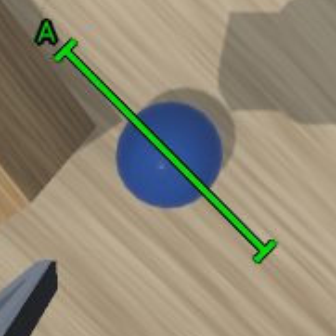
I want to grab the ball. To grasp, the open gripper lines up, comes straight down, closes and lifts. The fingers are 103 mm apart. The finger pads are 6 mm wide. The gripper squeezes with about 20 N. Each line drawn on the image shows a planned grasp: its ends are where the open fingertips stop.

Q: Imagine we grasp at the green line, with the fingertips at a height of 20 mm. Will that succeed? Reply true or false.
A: true
